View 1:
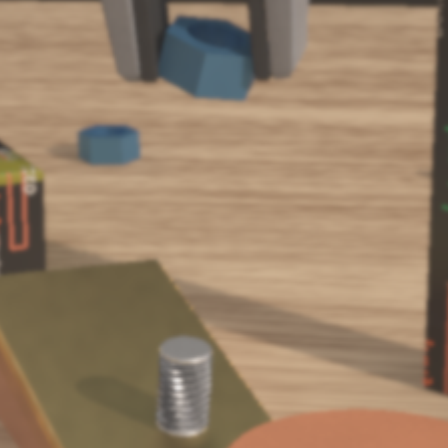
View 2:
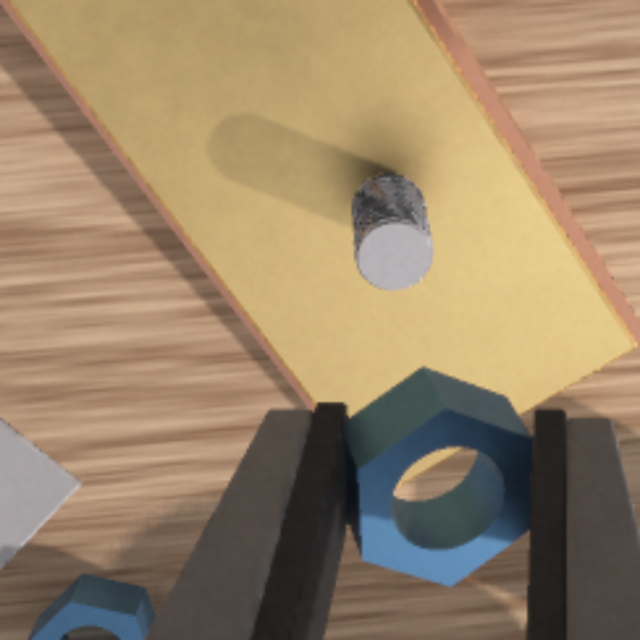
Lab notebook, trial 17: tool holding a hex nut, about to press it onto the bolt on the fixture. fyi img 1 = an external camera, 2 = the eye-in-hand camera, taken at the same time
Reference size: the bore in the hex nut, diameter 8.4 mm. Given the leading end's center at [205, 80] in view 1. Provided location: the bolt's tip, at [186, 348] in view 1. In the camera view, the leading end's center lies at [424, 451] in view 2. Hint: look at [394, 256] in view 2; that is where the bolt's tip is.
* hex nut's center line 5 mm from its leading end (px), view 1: [213, 47]
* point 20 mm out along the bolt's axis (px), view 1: [192, 225]
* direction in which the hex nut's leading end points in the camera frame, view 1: [-0.21, 0.84, 0.50]
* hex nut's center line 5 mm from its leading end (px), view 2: [442, 486]
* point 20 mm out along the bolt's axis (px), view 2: [405, 352]
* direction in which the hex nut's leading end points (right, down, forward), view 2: [-0.31, -0.31, 0.90]
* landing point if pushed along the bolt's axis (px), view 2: [396, 230]
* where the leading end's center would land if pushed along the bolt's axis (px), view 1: [191, 339]
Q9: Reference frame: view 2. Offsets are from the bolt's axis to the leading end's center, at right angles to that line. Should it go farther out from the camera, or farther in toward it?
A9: Farther out from the camera, 3 mm.
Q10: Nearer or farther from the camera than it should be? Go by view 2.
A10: nearer
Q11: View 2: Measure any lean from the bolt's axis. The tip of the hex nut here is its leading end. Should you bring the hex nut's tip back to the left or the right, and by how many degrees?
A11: The right, 10°
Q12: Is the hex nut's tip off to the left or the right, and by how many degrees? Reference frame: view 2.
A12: The left, 10°
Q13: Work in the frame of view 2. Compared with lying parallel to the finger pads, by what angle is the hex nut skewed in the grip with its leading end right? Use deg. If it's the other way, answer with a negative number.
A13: -19
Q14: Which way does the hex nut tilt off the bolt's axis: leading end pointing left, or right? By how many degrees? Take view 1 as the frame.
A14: left, 10°
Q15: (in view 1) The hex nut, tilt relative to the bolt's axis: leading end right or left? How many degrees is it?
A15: left, 10°
